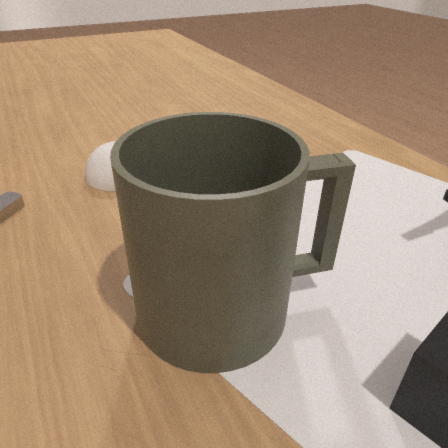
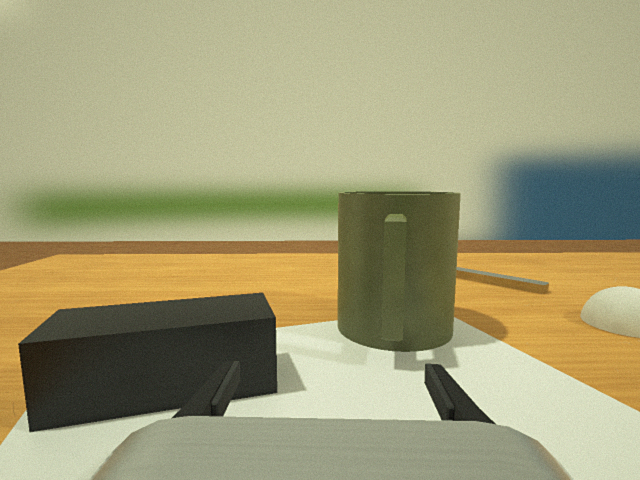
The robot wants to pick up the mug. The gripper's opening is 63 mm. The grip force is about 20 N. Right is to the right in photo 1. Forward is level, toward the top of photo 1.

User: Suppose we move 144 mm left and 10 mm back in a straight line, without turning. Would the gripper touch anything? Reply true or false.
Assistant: true
